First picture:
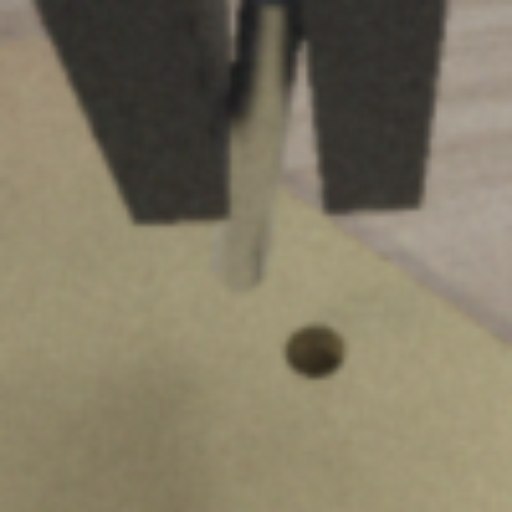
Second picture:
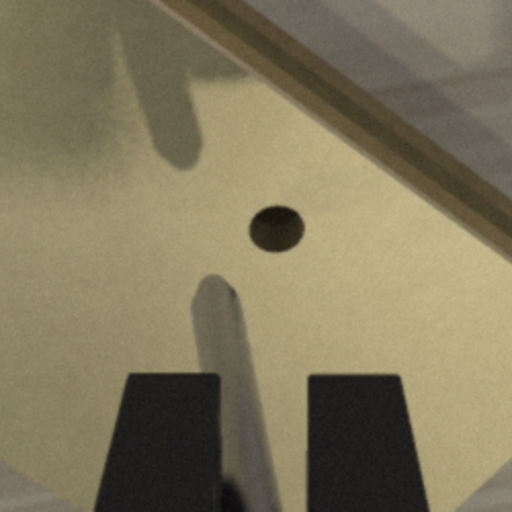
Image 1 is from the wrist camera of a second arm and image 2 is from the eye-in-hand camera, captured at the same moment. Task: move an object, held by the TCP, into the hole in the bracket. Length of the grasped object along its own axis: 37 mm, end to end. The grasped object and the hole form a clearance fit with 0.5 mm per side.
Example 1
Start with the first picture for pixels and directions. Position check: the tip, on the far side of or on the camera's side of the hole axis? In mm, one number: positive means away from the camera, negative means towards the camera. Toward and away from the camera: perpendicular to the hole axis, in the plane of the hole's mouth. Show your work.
The first picture: tip at [238, 282], hole at [315, 351]
The second picture: tip at [212, 285], hole at [276, 229]
Let g be the gap along the axis, d the offset away from the first picture's camera, and s the offset to the right in the first picture
s ≈ -6.2 mm
In the first picture it looks 5.6 mm out along the axis: 0.48 g + 0.88 d + 0.04 s = 5.6
In the second picture it looks 4.1 mm out along the axis: 0.6 g - 0.8 d + 0.05 s = 4.1
Solving: g = 9.4 mm, d = 1.5 mm
Answer: 1.5
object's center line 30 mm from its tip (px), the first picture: [266, 50]
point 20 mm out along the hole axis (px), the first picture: [316, 225]
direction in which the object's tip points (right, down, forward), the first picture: [-0.08, 0.38, 0.92]
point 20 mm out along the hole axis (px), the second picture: [291, 386]
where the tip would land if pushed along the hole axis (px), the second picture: [210, 218]
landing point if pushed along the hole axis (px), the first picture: [242, 338]
